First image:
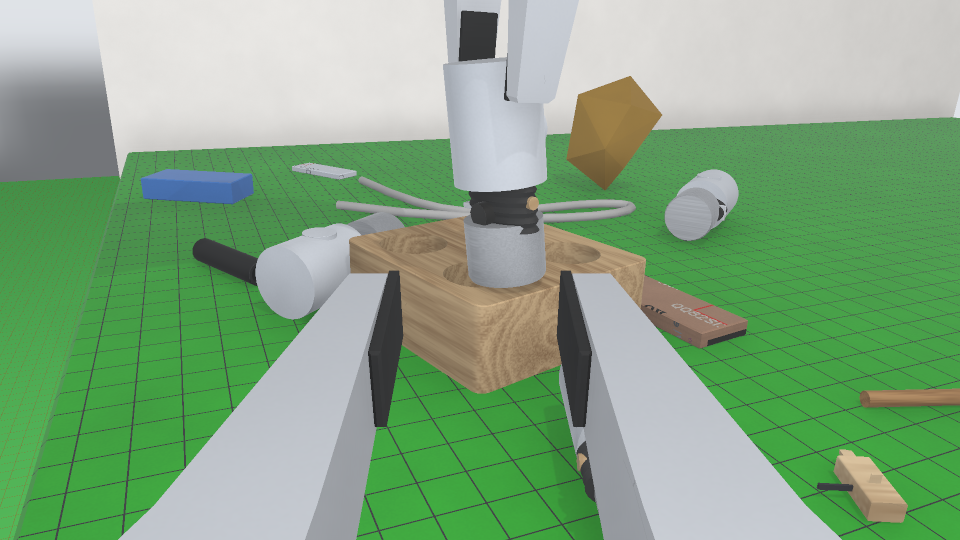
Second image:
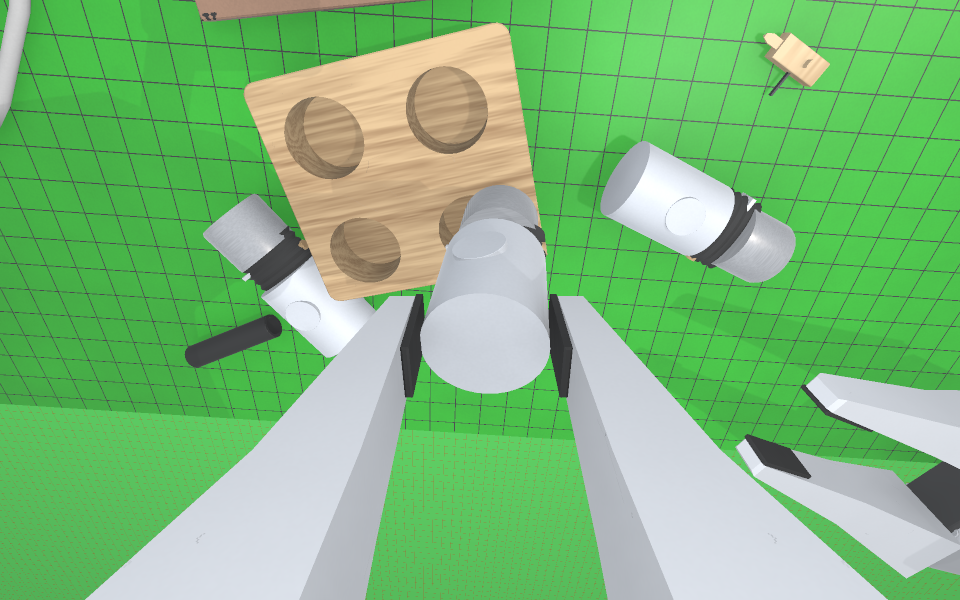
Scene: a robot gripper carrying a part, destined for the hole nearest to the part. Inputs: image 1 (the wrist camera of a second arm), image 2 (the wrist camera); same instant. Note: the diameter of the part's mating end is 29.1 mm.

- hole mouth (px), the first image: (481, 273)
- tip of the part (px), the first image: (507, 274)
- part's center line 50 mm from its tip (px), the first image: (497, 140)
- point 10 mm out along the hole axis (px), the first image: (481, 249)
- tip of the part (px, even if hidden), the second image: (500, 218)
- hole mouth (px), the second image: (474, 230)
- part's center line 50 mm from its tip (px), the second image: (491, 288)
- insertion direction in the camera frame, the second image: [0.02, -0.48, 0.87]
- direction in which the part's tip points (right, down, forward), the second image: [0.08, -0.56, 0.83]
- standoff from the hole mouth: 2.3 mm
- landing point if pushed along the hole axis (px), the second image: (500, 216)
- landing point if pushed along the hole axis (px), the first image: (507, 280)
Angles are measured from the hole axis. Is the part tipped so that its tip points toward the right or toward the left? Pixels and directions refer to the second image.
Its tip points toward the right.
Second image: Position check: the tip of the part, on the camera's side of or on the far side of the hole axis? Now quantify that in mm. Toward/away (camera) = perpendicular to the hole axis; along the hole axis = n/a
camera's side, 6.3 mm
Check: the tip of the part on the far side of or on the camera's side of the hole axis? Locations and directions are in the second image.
camera's side
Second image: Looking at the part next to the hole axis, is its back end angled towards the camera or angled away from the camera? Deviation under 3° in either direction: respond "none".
away
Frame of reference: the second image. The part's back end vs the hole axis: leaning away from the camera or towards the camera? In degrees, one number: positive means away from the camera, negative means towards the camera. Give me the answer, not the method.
5
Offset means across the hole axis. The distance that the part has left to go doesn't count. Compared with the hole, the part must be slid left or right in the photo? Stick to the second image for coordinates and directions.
Left
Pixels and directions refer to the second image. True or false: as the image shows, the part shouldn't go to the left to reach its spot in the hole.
False
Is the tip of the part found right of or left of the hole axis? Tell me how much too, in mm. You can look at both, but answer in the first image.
right, 10.0 mm
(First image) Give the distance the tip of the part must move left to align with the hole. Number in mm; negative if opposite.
10.0
